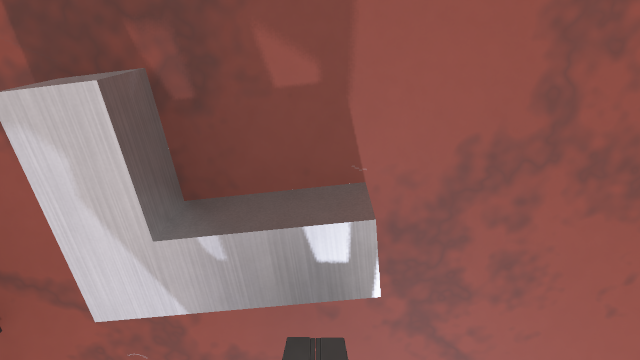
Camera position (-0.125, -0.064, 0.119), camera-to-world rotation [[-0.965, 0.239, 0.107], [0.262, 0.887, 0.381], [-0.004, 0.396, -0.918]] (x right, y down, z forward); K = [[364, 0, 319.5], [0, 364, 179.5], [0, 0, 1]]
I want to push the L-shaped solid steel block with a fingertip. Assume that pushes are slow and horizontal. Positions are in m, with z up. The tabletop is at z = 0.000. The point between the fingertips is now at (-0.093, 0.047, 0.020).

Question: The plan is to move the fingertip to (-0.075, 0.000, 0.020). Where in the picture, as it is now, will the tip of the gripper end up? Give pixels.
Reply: (226, 271)

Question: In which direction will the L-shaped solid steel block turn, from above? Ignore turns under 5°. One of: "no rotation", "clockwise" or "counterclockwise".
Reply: no rotation

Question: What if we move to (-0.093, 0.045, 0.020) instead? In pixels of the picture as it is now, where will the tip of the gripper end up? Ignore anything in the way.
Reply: (313, 355)
